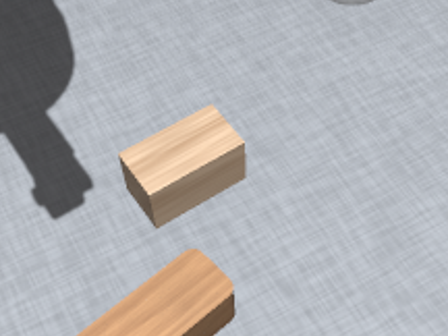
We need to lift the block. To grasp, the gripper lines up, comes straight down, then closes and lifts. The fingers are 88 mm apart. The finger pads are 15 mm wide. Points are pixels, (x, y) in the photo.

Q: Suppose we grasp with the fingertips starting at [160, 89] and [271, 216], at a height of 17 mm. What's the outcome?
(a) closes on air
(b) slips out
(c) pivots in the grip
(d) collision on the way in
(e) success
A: e
